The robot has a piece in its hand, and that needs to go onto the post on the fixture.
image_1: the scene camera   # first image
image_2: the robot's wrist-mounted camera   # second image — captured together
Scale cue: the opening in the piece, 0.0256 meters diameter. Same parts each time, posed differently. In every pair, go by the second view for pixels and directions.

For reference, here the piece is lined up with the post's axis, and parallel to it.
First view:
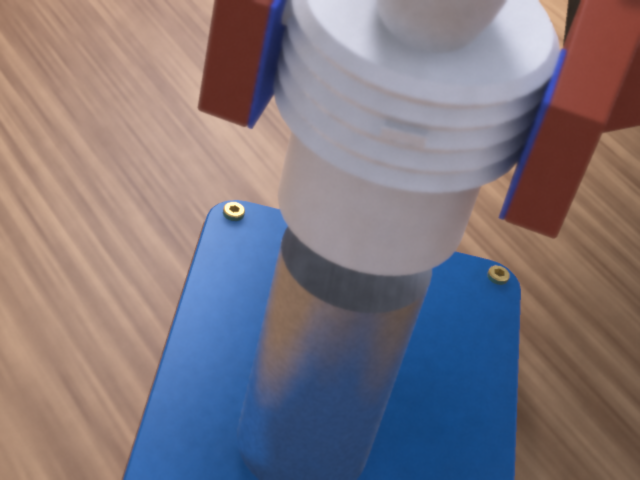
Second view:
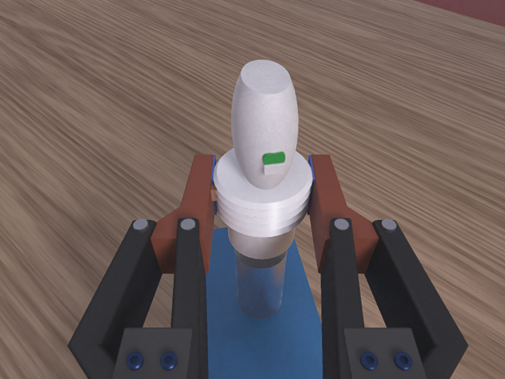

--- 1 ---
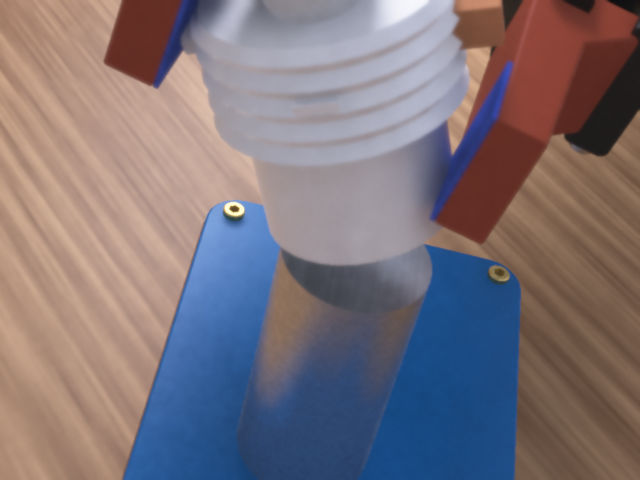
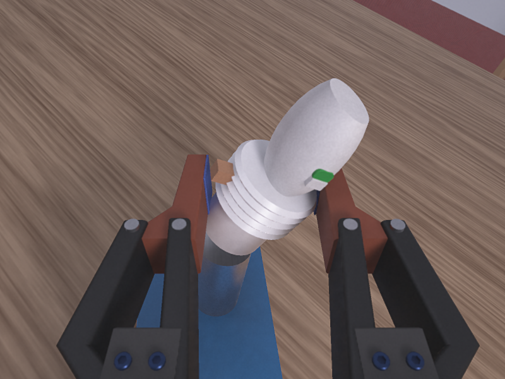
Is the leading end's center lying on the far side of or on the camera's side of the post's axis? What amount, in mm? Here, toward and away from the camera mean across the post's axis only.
1 mm to the far side
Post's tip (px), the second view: (226, 242)
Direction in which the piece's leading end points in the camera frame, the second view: [-0.52, 0.58, 0.62]
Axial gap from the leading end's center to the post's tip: 11 mm

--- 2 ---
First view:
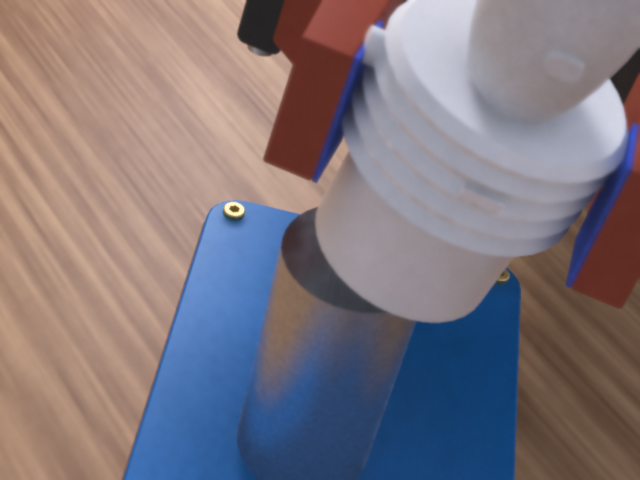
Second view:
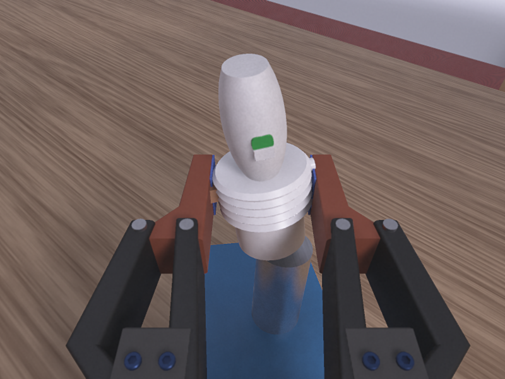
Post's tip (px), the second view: (285, 246)
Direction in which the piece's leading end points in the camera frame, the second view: [0.14, 0.78, 0.61]
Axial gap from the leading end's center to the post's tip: 6 mm

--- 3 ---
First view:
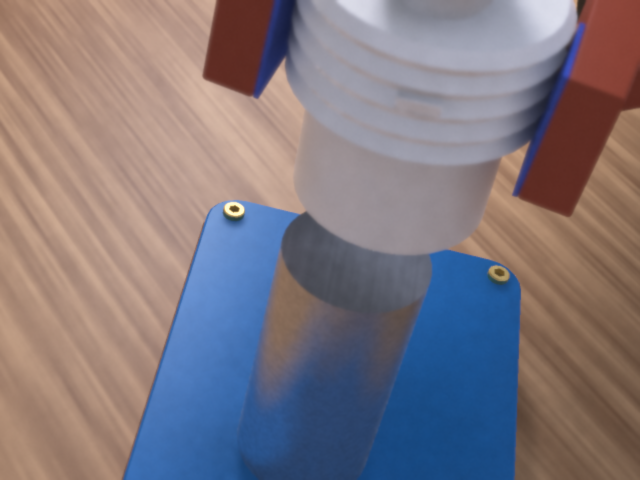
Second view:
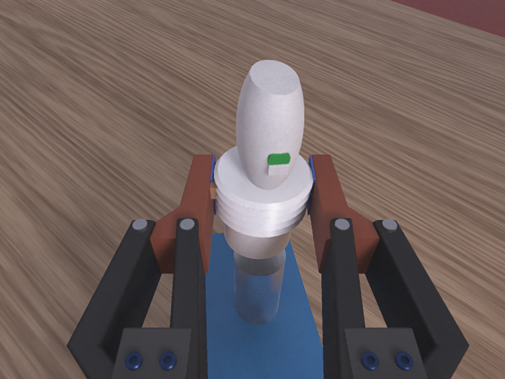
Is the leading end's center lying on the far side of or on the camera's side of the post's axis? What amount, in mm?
1 mm to the far side
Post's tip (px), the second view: (259, 253)
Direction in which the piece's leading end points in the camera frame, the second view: [-0.06, 0.70, 0.71]
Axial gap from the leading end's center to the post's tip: 16 mm
